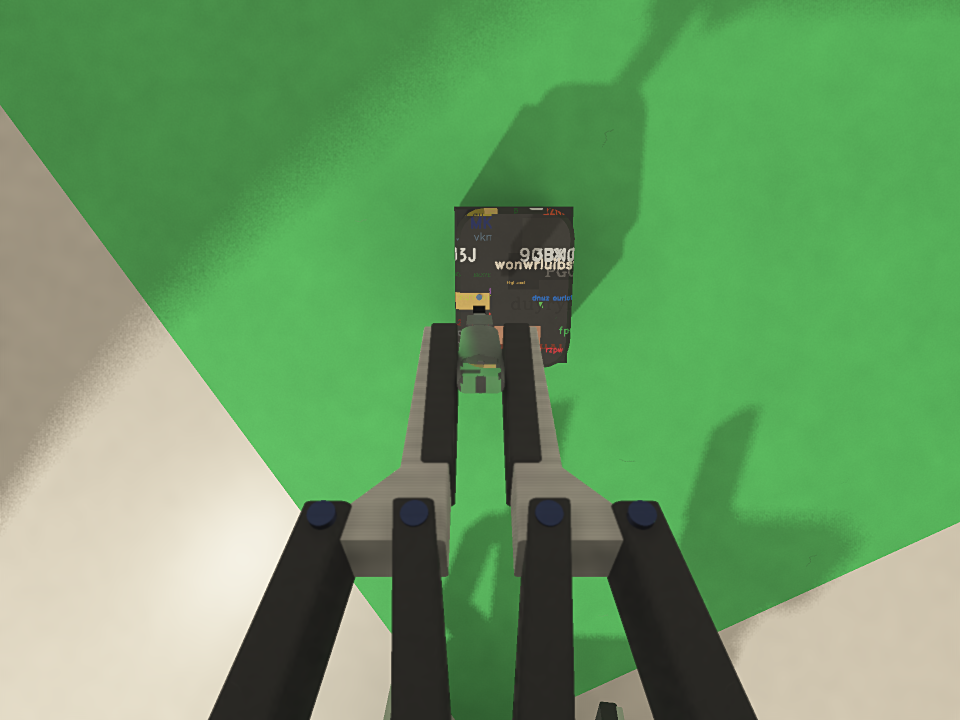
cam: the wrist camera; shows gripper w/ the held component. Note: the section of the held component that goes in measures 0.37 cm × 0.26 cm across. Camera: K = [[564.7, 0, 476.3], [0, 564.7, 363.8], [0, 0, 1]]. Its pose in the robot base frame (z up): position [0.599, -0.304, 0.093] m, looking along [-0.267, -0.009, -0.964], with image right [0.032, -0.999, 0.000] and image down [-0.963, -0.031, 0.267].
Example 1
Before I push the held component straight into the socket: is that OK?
Yes. It's lined up and straight, so slide it straight in.
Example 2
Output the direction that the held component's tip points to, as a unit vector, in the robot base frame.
[0.00, 0.00, -1.00]
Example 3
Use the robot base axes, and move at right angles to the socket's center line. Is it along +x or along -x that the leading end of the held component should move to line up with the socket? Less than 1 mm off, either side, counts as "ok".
ok
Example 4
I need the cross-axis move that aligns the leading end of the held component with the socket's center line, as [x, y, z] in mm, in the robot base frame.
[0.0, 0.0, 0.0]
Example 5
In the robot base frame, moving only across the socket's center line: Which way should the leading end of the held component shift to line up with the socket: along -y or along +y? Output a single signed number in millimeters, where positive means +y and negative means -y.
0.0
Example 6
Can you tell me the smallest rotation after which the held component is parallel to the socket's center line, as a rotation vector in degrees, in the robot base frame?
[0, 0, 0]
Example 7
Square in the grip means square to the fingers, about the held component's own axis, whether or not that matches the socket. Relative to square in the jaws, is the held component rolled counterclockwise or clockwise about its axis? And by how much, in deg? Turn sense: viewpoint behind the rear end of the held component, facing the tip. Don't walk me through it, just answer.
0°
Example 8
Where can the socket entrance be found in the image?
(479, 310)
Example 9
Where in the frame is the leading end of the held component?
(479, 317)
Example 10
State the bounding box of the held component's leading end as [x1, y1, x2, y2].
[473, 313, 485, 321]
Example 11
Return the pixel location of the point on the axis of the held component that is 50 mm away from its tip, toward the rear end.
(480, 358)
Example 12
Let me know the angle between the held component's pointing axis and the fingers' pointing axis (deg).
31°
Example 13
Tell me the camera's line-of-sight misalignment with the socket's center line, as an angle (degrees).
10°
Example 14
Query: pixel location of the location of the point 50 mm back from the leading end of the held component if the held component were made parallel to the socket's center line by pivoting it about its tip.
(480, 358)
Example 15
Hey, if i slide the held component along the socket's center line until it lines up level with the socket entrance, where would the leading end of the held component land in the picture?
(479, 310)
